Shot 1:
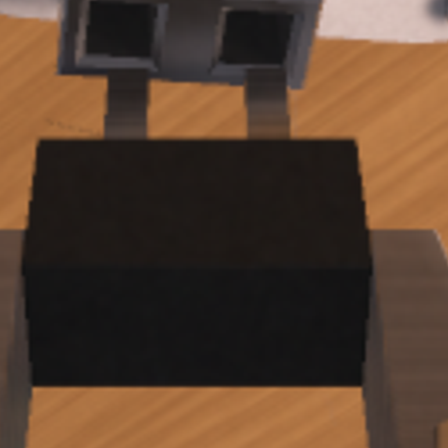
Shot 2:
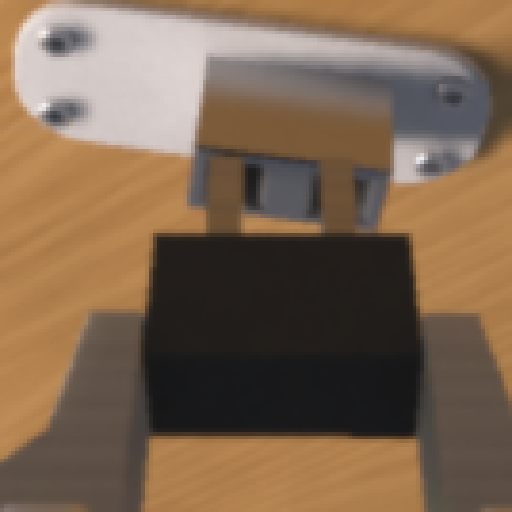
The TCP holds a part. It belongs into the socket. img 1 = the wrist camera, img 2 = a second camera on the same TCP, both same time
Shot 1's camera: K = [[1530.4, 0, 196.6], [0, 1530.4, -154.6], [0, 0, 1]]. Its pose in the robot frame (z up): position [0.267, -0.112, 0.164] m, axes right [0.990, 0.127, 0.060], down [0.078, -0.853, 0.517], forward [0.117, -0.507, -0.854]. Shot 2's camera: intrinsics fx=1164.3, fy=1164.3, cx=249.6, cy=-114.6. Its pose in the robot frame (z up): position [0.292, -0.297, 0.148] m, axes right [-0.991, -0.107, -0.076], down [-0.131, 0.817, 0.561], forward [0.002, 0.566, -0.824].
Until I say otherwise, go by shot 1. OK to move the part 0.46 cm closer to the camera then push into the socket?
No. Tilt the part's tail end 3.4 deg right, pivoting on its leading end. Twist it 7.3 deg clockwise, as seen from its tail end. Then make that move, and push it straight in.
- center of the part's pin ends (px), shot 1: (197, 84)
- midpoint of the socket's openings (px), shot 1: (189, 39)
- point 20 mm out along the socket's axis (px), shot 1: (203, 203)
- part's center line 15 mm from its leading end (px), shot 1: (197, 205)
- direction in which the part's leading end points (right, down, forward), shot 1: [0.00, -0.52, 0.86]
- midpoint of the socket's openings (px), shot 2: (287, 192)
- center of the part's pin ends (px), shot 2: (281, 168)
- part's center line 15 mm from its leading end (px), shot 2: (282, 282)
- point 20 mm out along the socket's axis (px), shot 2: (277, 349)
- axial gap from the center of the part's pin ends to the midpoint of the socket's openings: 0.06 cm
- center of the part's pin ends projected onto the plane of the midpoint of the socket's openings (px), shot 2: (281, 164)
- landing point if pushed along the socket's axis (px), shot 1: (196, 79)
